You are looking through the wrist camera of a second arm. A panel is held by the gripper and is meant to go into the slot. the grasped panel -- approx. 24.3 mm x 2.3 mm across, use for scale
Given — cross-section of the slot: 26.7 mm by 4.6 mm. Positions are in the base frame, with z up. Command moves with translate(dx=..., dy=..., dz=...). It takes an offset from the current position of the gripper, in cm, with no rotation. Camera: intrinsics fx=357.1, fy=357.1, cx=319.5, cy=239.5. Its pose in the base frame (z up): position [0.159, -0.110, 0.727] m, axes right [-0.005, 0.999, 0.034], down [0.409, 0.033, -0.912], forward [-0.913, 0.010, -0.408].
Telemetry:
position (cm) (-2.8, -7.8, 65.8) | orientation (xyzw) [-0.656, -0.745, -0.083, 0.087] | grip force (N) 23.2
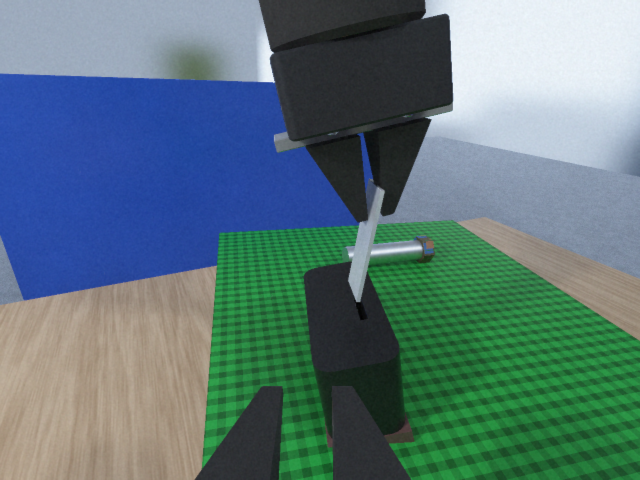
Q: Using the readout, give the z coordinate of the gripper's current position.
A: 65.8 cm
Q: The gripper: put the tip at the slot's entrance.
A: translate(dx=-0.7, dy=0.6, dz=-1.7)
